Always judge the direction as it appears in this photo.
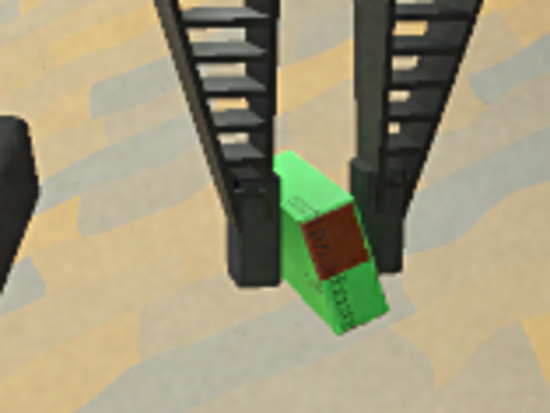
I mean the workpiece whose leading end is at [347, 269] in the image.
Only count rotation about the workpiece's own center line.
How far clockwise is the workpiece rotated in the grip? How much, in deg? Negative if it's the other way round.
-19

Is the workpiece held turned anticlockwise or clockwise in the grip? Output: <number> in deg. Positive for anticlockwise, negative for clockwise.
19
